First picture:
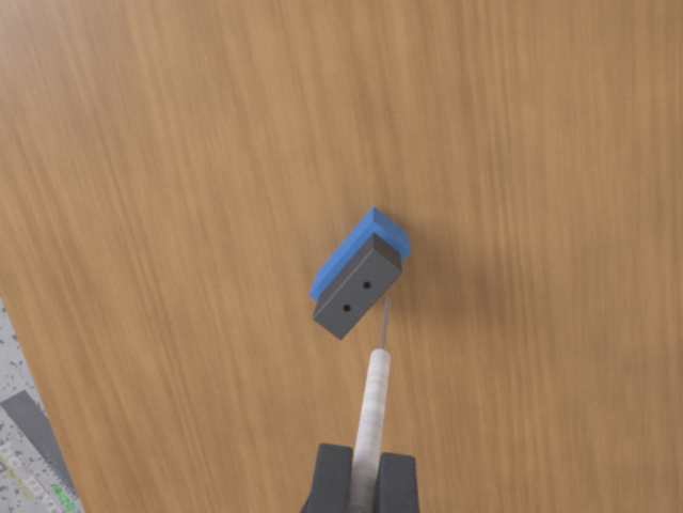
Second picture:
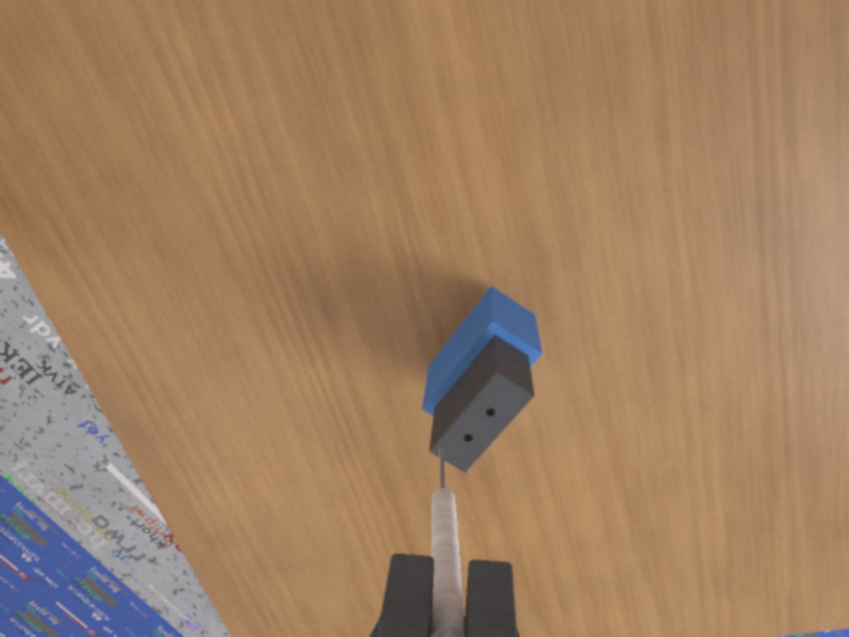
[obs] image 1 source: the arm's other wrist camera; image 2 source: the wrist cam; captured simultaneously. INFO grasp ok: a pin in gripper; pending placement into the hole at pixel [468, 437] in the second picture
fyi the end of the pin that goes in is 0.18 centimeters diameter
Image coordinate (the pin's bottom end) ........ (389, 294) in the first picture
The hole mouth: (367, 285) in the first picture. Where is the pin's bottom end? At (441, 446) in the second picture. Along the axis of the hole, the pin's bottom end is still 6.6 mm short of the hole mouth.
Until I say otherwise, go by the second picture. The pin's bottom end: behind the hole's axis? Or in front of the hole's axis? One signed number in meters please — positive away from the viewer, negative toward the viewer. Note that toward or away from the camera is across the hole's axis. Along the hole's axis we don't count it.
0.000

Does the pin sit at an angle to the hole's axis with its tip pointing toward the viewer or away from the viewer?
Away

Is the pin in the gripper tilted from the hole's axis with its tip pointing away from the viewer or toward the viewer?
Away

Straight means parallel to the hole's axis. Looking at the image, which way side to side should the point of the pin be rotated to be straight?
Right

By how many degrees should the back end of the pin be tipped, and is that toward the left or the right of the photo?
4°, toward the left.
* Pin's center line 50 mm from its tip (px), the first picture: (377, 380)
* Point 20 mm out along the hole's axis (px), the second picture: (467, 473)
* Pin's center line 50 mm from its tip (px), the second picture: (443, 519)
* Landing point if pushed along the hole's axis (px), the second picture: (442, 435)
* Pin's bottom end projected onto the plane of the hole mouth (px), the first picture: (388, 289)
